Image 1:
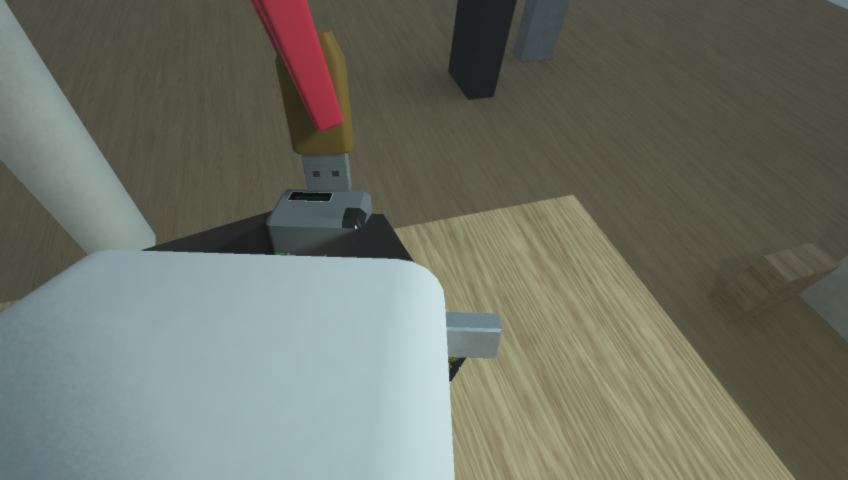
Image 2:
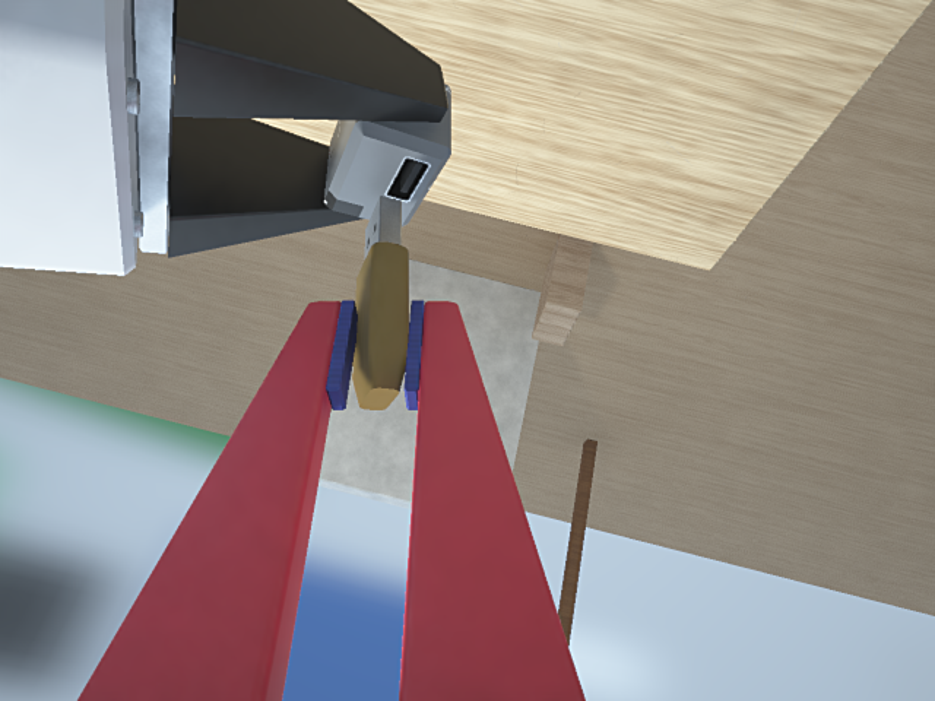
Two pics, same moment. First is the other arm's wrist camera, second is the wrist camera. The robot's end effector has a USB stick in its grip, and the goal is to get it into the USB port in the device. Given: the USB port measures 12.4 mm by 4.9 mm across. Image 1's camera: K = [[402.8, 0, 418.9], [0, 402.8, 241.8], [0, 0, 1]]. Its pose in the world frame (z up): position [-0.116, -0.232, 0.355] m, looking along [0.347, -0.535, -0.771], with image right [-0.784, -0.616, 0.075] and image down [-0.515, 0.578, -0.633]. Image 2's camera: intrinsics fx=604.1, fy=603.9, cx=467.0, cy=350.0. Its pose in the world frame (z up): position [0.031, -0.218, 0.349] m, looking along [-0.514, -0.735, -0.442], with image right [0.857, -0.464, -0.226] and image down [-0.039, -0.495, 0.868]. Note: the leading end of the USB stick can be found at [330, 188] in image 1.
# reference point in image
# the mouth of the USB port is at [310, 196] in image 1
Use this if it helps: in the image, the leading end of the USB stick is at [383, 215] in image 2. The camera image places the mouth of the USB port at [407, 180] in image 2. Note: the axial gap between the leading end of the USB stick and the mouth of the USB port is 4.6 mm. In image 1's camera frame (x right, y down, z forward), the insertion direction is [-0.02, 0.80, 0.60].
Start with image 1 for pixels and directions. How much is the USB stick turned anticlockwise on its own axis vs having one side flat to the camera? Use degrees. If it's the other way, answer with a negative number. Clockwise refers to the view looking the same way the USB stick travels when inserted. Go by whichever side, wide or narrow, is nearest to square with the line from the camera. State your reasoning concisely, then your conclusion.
Across its tip, its midline runs from [309, 188] to [350, 188]
Square to the camera, that would run from [308, 190] to [350, 185]
So it's rolled about 13° clockwise
Answer: -13
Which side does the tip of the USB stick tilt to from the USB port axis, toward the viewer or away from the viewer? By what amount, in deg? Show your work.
If it were straight, the USB stick would be seen about 61° from end-on
It's seen about 63° from end-on
Its rear end leans 63 - 61 = 2° away from the viewer, so its tip points toward the viewer
Answer: 2° toward
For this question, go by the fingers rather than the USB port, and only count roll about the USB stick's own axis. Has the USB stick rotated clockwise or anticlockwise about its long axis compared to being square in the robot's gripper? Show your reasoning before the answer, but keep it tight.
Across its tip, its midline runs from [309, 188] to [350, 188]
Square in the fingers, that would run from [309, 192] to [350, 184]
So it's rolled about 23° clockwise
Answer: Clockwise
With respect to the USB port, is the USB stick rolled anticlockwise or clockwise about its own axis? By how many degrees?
3° anticlockwise
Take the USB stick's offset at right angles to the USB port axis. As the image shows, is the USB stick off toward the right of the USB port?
Yes
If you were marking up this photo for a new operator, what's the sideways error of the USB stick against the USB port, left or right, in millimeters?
Right, 5.9 mm
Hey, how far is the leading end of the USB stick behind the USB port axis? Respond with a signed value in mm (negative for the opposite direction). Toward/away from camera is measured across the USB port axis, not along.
-4.5
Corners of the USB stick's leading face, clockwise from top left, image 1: [310, 184], [351, 184], [349, 191], [307, 192]
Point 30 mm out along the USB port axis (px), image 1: [294, 95]
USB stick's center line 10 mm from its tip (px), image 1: [325, 155]
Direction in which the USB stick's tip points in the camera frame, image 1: [0.01, 0.81, 0.58]
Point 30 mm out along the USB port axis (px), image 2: [402, 311]
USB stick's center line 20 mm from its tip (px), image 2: [381, 298]
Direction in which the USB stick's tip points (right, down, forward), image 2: [-0.04, -0.90, 0.43]
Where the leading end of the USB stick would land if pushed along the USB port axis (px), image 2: [383, 197]
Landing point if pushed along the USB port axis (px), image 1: [331, 201]
